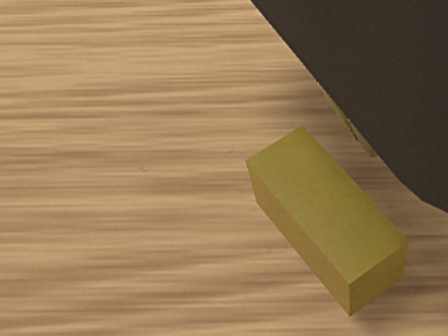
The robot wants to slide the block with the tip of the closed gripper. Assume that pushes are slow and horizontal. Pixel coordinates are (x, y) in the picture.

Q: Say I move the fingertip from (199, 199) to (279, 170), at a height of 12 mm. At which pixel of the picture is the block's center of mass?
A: (325, 220)

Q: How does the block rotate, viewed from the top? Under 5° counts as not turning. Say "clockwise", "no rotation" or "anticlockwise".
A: clockwise
